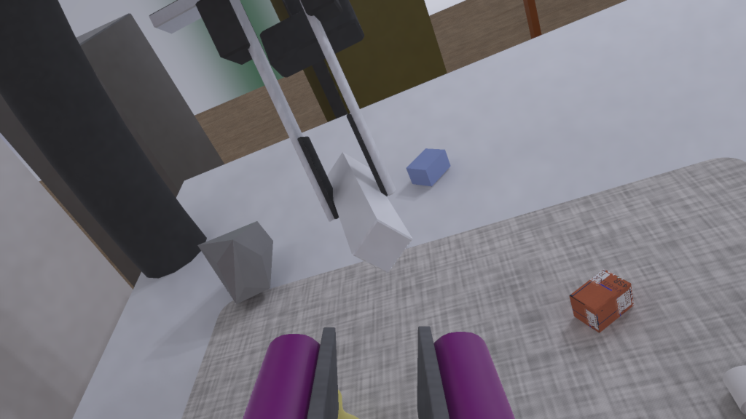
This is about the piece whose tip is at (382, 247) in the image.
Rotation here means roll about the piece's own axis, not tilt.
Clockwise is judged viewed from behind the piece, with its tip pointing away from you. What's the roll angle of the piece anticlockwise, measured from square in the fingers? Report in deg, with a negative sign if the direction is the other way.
-30.3
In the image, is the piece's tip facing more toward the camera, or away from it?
Toward
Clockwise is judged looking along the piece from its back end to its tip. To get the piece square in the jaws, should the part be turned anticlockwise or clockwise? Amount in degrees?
Anticlockwise, 30.3°
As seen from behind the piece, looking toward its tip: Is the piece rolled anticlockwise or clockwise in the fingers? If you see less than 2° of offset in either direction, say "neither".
Clockwise
